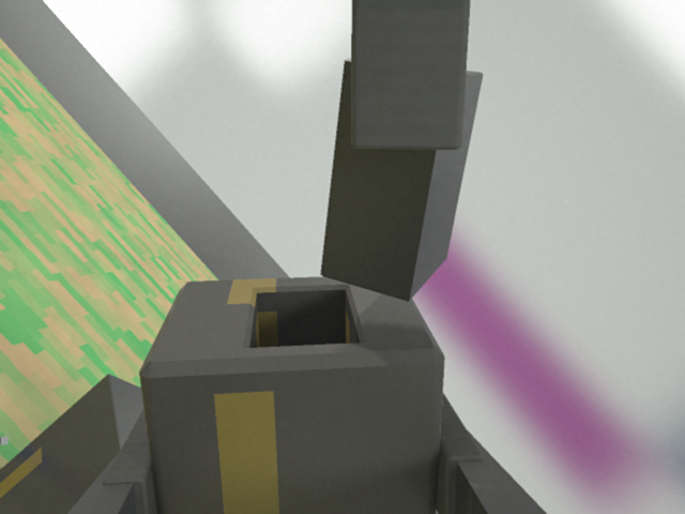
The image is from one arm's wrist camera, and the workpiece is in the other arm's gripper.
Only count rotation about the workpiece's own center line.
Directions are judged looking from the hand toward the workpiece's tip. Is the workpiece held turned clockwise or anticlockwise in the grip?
Clockwise
